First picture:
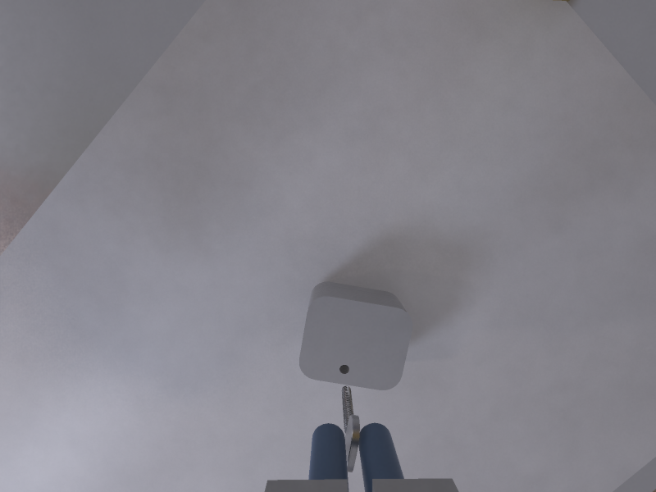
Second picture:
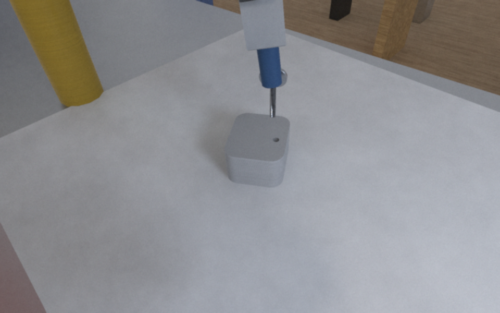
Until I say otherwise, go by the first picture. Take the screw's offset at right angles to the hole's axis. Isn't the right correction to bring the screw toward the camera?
No

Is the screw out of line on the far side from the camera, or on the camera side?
On the camera side, 3.2 mm.
